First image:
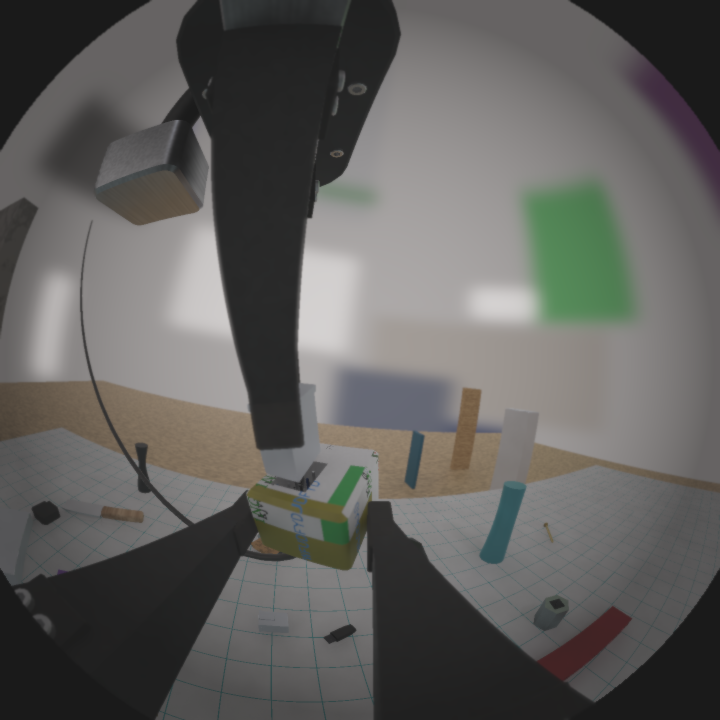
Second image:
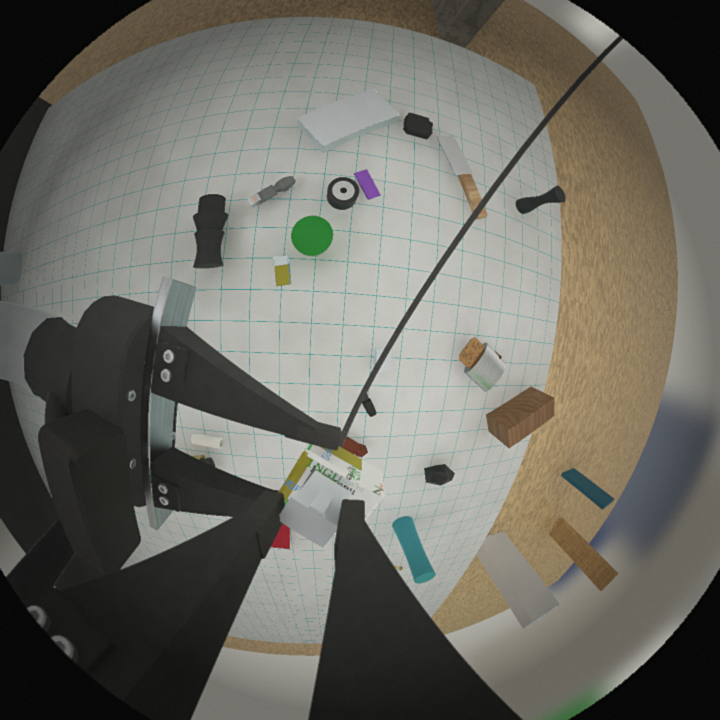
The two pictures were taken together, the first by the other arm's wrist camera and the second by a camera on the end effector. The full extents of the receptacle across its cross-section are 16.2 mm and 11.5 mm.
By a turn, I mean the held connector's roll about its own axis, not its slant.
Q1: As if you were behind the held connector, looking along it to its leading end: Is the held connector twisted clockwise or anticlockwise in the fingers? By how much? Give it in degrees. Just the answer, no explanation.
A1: Clockwise, 28.9°

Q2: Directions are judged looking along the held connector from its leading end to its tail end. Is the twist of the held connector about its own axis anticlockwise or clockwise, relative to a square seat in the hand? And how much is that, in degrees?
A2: Anticlockwise, 28.9°

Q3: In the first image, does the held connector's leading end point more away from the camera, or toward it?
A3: Away
